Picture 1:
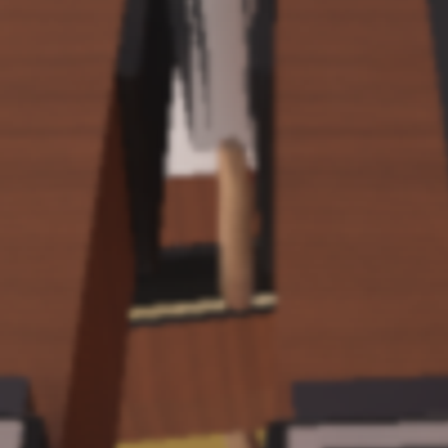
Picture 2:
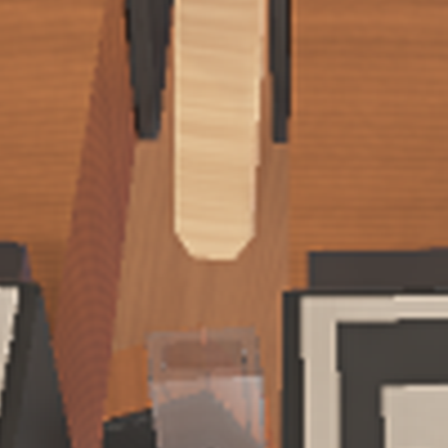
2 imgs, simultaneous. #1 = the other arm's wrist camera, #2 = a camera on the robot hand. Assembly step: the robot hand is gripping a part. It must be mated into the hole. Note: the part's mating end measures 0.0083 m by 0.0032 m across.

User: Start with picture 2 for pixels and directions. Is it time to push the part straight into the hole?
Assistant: No. Swing the part's tail end 3° to the left and 2° away from the viewer, pivoting on its leading end. Roll it 11° anticlockwise, as seen from its tail end. Move the part 2.0 mm to the left. Then push it straight in.
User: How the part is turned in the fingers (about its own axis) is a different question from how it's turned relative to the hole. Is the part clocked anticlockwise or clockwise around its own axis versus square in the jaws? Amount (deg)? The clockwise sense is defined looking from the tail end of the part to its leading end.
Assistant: clockwise, 5°
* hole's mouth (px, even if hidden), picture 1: (230, 94)
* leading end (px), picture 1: (235, 156)
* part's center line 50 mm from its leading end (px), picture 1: (236, 291)
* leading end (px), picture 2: (212, 252)
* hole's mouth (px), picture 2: (202, 354)
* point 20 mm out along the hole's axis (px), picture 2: (193, 243)
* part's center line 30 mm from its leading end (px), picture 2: (217, 57)
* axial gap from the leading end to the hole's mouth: 18.6 mm
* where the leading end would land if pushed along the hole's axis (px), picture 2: (220, 354)
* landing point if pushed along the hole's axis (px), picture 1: (227, 77)
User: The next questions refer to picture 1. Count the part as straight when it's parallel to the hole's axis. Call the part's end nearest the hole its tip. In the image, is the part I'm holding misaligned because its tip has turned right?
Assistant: Yes
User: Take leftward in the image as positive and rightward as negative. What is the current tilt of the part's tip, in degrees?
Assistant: -2°
